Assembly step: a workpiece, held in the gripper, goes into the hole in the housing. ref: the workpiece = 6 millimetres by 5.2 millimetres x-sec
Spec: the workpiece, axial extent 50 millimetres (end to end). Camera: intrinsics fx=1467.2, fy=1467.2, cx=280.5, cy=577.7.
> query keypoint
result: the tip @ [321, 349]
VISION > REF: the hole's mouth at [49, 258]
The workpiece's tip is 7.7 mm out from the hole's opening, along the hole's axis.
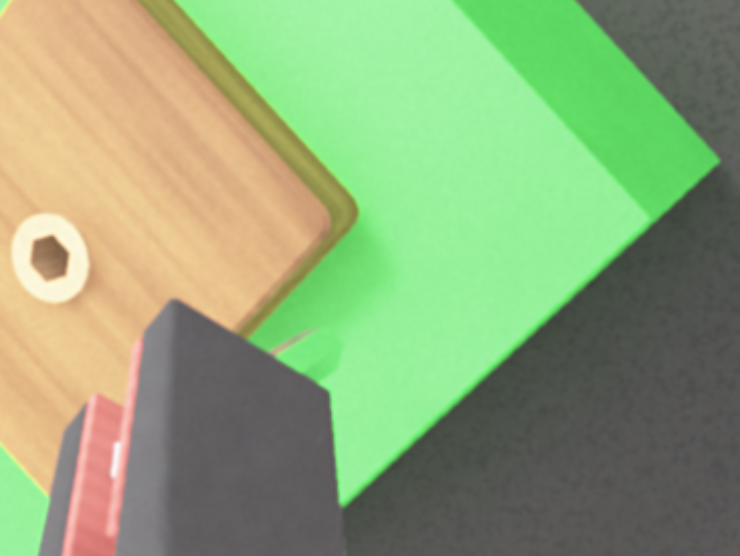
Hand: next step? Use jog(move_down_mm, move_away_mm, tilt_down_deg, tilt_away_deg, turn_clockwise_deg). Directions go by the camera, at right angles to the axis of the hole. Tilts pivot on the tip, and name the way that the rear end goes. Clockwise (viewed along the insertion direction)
jog(-22.9, 34.3, 0, 3, 1)
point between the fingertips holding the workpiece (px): [195, 413]
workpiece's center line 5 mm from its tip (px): [306, 359]
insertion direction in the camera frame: [0.39, -0.35, 0.85]
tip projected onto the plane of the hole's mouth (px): [344, 335]
